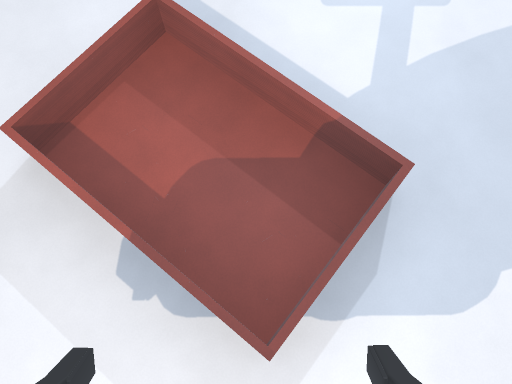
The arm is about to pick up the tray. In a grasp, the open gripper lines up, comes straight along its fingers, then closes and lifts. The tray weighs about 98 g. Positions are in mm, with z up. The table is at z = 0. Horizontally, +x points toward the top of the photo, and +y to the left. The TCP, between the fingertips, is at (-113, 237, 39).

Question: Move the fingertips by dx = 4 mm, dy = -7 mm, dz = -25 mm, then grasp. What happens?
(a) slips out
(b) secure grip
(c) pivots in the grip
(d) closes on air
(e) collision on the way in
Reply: a
